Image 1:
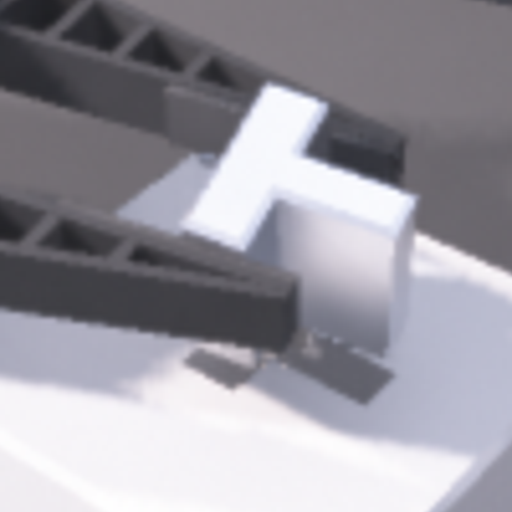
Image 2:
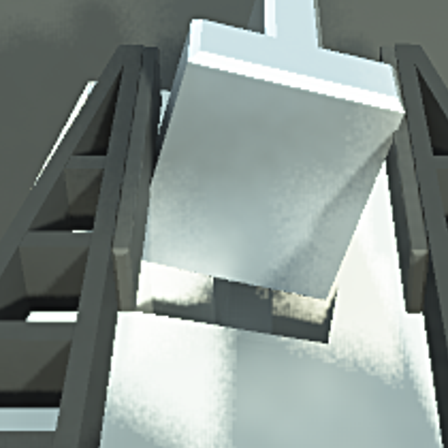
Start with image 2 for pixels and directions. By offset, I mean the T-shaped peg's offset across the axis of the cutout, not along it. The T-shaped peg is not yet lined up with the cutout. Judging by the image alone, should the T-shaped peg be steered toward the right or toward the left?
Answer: Toward the right
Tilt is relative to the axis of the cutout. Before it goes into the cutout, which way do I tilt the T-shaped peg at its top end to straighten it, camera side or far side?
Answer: Camera side
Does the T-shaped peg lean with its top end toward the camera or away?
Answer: away
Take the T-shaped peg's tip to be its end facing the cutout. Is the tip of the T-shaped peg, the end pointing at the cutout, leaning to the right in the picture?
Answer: No
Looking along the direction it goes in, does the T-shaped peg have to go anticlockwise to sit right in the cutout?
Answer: No
